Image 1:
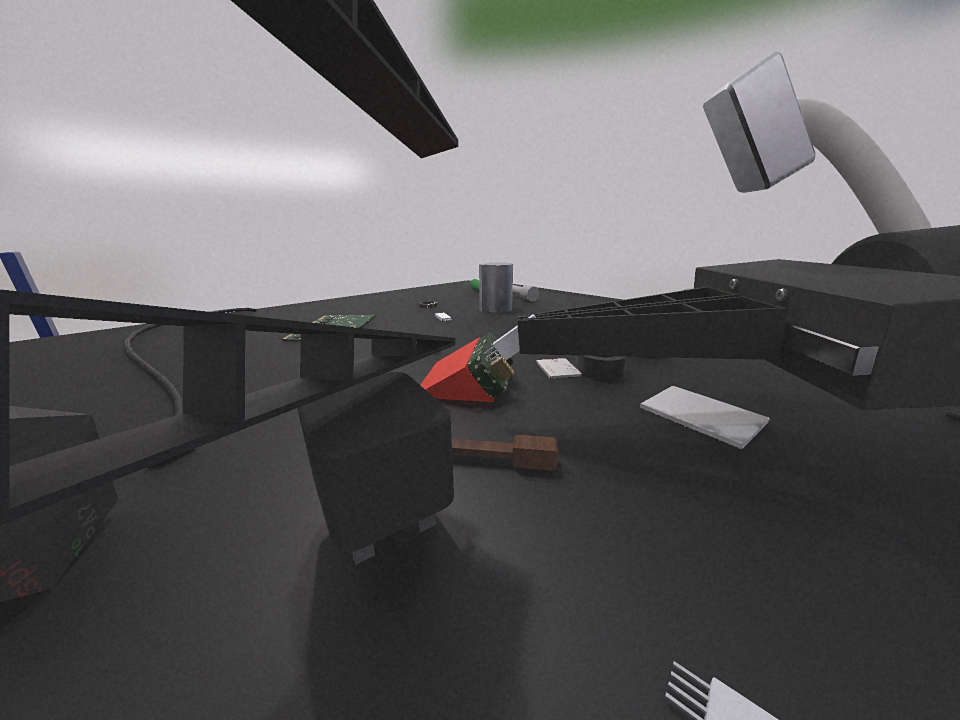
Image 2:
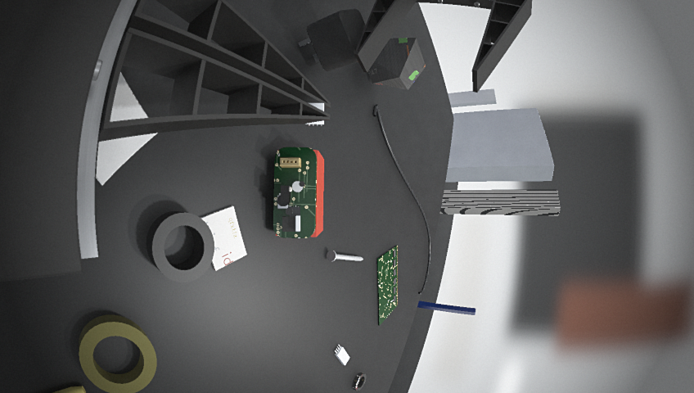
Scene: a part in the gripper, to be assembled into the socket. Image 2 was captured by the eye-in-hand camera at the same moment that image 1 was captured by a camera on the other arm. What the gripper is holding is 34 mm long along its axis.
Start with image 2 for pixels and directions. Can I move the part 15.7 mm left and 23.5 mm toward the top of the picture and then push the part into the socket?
Not yet. That move goes the wrong way. Move the part 15.7 mm left and 23.5 mm toward the bottom of the picture. Then slide it straight in.
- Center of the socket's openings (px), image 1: [507, 364]
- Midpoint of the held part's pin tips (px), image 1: [488, 359]
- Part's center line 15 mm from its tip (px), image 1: [510, 344]
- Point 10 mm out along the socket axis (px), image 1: [520, 356]
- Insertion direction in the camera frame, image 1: [-0.78, 0.54, 0.33]
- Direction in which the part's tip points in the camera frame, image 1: [-0.77, 0.54, 0.34]
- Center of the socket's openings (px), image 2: [289, 161]
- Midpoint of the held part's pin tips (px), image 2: [315, 125]
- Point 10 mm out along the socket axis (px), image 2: [287, 159]
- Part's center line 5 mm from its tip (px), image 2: [315, 122]
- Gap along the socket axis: 0.2 mm
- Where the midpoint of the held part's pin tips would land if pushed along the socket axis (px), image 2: [315, 125]
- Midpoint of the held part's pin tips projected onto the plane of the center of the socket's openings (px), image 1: [488, 359]
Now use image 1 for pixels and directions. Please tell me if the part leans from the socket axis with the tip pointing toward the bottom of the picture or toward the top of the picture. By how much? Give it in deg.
Down, 1°
